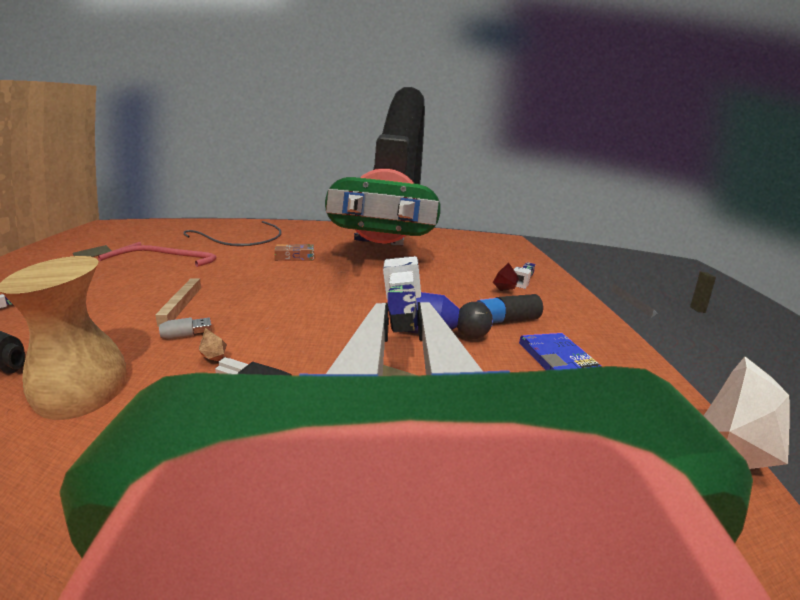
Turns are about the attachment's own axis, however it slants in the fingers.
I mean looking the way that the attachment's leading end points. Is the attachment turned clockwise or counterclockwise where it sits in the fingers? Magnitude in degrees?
Counterclockwise, 5 degrees
